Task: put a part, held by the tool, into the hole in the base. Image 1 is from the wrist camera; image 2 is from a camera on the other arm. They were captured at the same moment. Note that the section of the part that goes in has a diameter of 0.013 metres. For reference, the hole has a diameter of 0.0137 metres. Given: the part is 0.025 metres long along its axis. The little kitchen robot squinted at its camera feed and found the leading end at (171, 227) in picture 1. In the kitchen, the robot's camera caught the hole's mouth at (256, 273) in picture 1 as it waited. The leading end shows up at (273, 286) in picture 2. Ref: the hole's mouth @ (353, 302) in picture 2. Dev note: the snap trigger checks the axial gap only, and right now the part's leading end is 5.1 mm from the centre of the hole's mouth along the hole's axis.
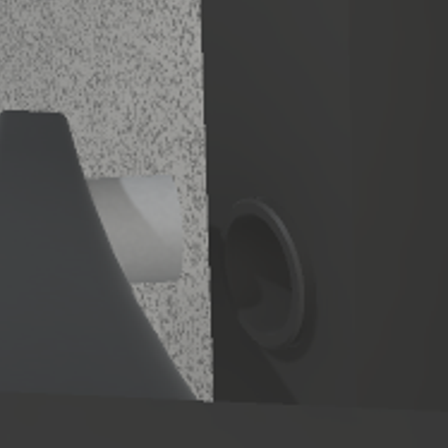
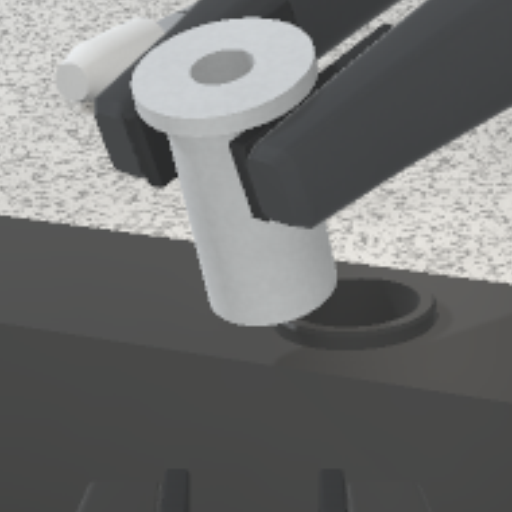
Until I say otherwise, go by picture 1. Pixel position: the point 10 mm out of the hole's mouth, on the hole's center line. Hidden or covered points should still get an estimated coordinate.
(177, 285)
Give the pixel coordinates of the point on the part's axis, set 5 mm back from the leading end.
(131, 229)
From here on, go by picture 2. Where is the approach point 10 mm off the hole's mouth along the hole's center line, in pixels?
(349, 209)
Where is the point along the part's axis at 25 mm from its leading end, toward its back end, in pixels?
(223, 70)
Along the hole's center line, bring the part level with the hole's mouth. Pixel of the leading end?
(275, 334)
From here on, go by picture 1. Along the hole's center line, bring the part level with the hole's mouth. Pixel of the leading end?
(208, 222)
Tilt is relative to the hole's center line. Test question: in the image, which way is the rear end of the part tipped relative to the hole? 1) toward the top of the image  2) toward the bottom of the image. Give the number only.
1
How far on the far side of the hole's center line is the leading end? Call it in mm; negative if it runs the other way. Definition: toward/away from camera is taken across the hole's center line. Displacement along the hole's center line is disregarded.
9
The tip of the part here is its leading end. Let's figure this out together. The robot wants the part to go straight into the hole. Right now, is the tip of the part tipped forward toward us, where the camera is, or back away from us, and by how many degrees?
Forward toward us, 15 degrees.
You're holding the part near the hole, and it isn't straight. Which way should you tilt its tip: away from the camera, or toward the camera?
away
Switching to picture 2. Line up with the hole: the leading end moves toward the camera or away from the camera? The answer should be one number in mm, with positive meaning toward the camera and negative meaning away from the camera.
-8
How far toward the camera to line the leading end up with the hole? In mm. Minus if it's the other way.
-8
